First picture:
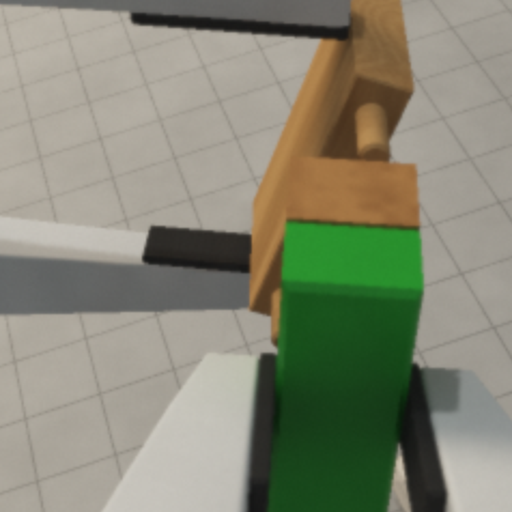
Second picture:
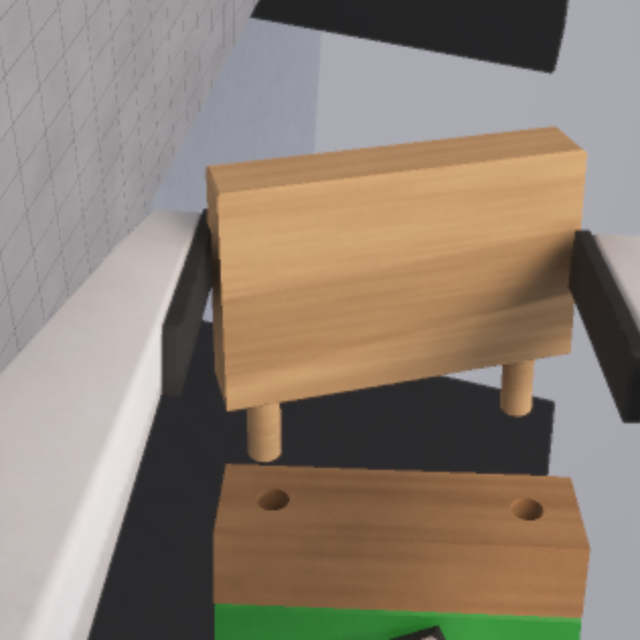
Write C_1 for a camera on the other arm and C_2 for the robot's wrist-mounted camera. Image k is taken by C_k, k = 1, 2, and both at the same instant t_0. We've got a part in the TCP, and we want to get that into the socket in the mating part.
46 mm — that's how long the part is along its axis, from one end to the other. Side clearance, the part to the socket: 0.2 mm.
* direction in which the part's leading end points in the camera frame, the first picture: [-0.04, 0.62, -0.78]
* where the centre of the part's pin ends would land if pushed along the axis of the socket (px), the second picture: (389, 511)

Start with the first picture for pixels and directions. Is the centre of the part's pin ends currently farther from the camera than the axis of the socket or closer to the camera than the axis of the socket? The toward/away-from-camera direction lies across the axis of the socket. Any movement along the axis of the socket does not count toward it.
farther

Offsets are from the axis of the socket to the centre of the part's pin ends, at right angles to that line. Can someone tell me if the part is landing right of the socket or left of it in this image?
It's landing left of it.
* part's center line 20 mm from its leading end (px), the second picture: (395, 319)
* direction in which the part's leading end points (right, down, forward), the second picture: [0.00, 0.94, 0.35]

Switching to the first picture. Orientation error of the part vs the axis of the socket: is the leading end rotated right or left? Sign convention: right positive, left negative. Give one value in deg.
2

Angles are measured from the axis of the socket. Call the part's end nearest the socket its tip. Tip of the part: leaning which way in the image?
Right
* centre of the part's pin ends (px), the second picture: (393, 431)

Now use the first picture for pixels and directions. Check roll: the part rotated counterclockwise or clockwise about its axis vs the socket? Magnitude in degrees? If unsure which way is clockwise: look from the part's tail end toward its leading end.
17° counterclockwise

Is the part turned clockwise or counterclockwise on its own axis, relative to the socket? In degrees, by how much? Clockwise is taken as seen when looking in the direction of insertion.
17° counterclockwise
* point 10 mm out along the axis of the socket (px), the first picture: (338, 269)
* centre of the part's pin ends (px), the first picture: (327, 256)
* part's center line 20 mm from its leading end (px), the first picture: (324, 183)

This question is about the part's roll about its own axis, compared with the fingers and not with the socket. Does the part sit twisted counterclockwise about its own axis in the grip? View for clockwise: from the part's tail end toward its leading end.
yes
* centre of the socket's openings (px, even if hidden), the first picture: (337, 314)
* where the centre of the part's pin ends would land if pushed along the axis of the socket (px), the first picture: (325, 320)
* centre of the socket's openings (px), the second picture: (399, 504)

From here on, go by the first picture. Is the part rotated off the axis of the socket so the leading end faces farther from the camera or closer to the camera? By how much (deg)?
1° closer
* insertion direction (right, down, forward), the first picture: [-0.08, 0.64, -0.76]
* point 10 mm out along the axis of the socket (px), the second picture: (402, 451)
